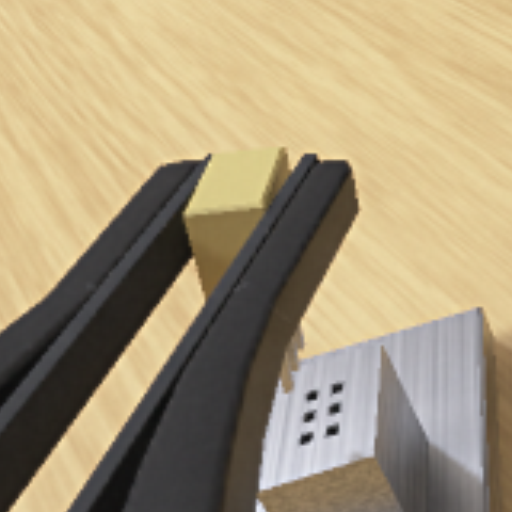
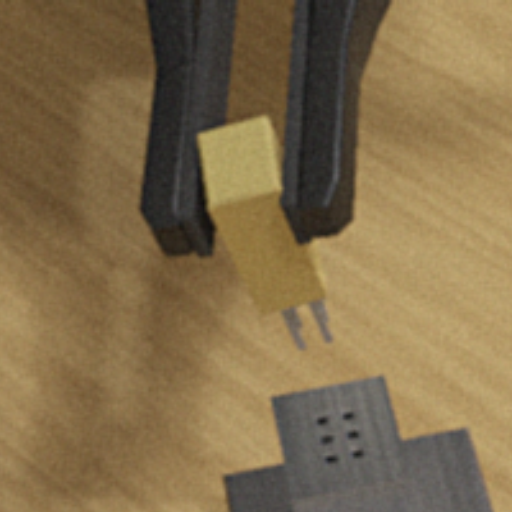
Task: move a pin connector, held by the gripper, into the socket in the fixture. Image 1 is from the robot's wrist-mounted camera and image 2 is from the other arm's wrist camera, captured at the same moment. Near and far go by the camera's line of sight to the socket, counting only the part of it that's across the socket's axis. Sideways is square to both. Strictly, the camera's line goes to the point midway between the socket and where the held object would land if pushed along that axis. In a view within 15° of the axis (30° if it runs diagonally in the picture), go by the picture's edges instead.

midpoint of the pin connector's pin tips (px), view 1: [280, 370]
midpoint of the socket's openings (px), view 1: [322, 412]
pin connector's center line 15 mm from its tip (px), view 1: [250, 239]
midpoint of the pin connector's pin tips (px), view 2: [311, 322]
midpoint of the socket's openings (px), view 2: [339, 436]
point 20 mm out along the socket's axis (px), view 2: [311, 280]
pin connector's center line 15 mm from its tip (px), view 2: [261, 212]
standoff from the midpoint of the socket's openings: 11.3 mm
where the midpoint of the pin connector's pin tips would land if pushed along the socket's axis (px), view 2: [327, 407]
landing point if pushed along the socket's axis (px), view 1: [322, 445]
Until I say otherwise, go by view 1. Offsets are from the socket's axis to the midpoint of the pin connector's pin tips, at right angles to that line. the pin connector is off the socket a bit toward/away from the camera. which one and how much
toward, 3.7 mm
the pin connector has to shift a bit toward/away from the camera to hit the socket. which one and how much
away, 3.7 mm
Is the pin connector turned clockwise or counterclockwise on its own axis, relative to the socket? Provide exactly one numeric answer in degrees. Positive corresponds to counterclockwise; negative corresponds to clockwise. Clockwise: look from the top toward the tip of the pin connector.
-2.6
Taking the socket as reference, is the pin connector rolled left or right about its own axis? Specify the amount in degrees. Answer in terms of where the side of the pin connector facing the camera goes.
2.6° left
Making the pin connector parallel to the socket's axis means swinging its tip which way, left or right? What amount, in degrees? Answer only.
10.9° right
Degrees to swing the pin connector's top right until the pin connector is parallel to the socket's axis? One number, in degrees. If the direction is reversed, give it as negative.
-10.9
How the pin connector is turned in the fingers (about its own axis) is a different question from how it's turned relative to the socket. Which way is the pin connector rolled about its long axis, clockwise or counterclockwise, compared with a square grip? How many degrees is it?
10.9° counterclockwise
